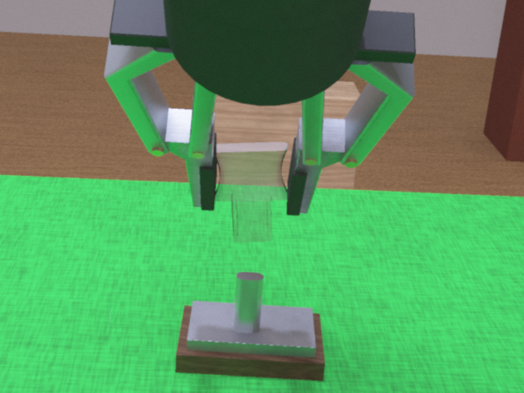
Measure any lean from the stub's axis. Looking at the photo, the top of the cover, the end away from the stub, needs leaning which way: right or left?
right
